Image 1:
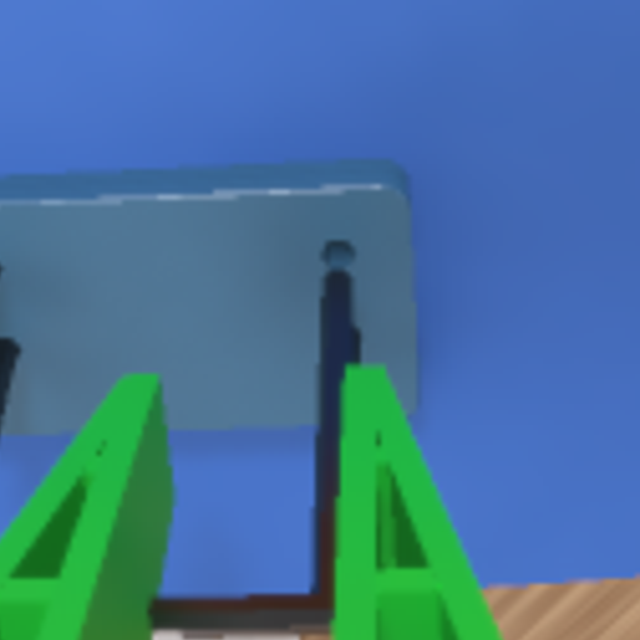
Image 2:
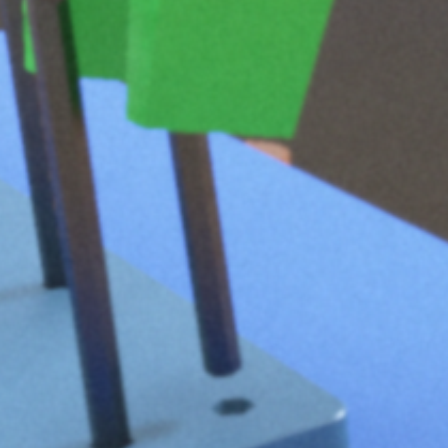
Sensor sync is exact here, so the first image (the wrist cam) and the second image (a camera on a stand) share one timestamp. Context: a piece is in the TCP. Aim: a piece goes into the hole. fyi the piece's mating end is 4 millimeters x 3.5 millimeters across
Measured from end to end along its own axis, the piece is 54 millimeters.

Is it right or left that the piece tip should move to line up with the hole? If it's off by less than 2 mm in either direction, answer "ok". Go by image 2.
ok

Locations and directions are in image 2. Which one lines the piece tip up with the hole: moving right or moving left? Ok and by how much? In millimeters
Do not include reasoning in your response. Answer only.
1 mm right

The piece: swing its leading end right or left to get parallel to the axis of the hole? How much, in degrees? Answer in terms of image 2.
2 degrees left

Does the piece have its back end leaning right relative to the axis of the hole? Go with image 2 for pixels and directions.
No
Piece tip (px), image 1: (338, 278)
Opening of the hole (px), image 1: (338, 254)
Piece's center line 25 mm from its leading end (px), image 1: (334, 423)
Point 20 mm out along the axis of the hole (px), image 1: (338, 360)
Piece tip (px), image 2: (223, 371)
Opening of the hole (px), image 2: (233, 406)
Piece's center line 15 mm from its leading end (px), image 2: (203, 235)
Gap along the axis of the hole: 4 mm
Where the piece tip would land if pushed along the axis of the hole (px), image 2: (227, 407)
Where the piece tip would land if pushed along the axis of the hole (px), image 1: (338, 257)

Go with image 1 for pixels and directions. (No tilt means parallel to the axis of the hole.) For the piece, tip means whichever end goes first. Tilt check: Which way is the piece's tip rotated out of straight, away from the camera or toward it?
The tip is rotated 2° toward the camera.

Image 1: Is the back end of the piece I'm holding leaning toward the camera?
No.

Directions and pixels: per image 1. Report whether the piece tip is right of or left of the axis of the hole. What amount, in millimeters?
0 mm
